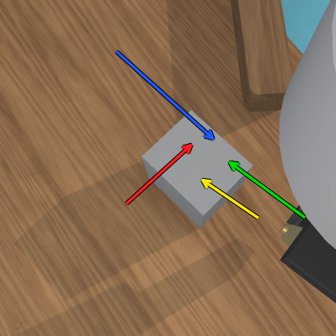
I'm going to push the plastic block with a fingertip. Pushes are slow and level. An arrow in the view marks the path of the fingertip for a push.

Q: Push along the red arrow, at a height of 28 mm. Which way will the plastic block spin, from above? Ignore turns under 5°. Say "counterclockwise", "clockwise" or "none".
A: clockwise
